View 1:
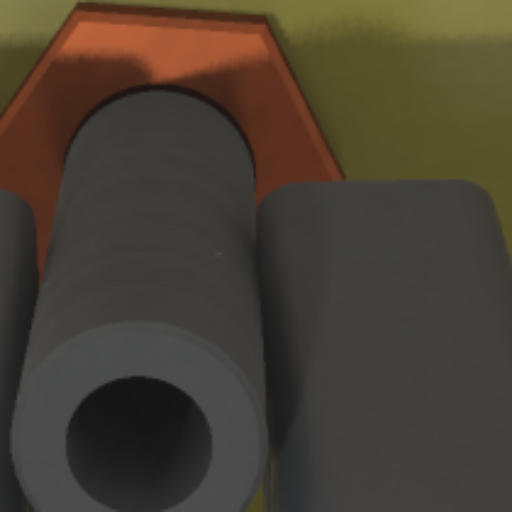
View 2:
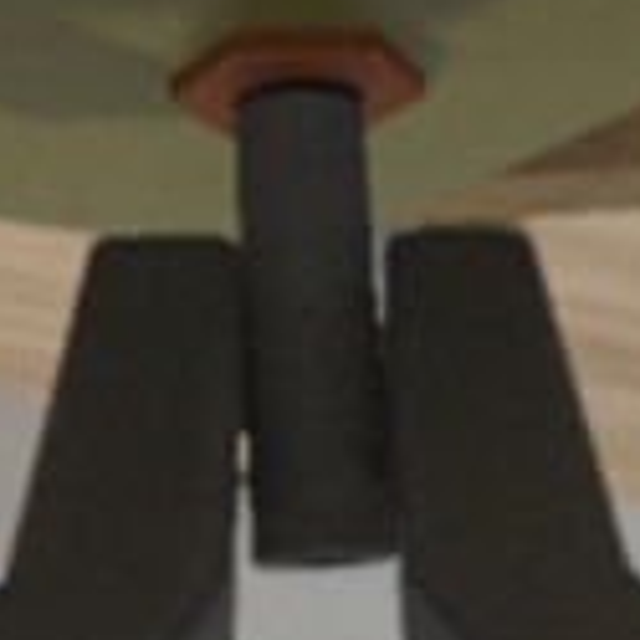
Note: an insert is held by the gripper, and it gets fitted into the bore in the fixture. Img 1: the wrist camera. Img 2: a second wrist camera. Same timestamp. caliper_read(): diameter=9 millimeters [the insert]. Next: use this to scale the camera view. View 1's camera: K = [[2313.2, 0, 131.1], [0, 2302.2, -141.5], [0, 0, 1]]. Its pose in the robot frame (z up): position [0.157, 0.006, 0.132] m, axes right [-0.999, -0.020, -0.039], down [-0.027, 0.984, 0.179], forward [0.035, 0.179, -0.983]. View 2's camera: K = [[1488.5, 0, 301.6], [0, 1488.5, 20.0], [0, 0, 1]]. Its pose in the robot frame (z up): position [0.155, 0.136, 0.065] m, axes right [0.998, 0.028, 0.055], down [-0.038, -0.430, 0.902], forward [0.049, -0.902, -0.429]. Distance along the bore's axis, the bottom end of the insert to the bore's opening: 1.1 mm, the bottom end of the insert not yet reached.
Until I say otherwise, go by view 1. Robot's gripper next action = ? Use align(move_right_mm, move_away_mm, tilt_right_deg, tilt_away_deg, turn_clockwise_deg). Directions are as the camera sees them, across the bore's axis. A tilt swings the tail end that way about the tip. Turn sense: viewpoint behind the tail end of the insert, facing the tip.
align(0.0, 0.1, 0, 0, 0)
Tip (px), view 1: (158, 182)
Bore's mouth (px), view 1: (159, 176)
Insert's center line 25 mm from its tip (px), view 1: (142, 398)
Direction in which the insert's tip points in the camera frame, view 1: [0.04, -0.18, 0.98]
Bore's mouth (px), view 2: (298, 102)
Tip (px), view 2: (299, 117)
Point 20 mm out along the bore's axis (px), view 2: (315, 394)
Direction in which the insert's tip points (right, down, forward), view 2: [-0.05, -0.90, 0.43]
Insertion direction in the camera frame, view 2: [-0.06, -0.90, 0.43]
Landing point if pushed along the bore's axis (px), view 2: (298, 103)
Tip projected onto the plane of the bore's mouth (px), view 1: (159, 175)
